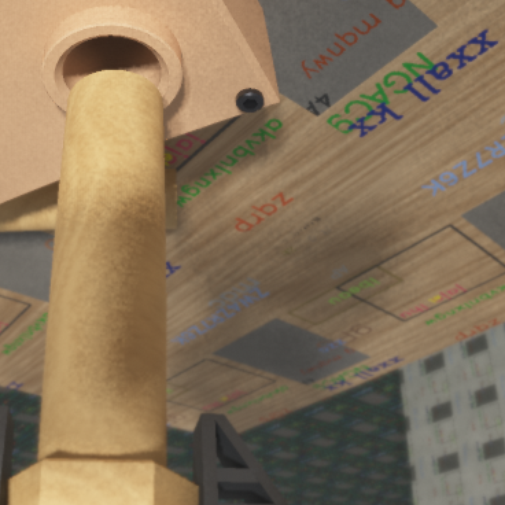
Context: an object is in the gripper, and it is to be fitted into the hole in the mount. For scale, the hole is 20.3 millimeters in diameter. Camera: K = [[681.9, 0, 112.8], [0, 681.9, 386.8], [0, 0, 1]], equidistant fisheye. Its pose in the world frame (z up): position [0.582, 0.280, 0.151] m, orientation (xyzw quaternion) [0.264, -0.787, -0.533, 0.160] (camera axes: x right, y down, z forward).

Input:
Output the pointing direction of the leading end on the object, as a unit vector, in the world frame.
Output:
[0.00, 0.00, -1.00]

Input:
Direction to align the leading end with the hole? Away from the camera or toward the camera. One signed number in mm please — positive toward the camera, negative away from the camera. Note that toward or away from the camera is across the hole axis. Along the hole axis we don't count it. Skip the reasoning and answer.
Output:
3.1

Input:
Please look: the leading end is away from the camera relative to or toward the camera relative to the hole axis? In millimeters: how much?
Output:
Away, 3.1 mm

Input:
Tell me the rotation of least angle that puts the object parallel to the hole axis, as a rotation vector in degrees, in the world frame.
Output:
[0, 0, 0]

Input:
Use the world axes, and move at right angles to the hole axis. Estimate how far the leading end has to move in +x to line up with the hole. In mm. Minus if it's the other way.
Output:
2.5

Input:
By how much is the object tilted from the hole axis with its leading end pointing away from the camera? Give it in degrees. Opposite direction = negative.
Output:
0

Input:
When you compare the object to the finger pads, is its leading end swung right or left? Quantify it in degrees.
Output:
0°

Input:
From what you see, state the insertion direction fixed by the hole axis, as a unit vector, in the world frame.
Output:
[0.00, 0.00, -1.00]

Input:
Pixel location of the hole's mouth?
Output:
(111, 78)

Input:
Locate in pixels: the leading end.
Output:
(115, 104)

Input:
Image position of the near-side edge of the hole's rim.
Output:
(113, 40)

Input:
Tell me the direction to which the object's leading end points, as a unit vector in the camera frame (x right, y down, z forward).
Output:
[0.03, -0.92, 0.38]

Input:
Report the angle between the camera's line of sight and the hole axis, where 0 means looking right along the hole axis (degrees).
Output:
42°

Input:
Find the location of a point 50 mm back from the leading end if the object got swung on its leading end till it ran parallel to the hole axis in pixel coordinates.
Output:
(106, 320)

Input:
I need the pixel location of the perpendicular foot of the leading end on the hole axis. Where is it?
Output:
(110, 93)

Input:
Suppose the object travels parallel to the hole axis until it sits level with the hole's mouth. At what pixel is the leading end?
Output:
(115, 89)
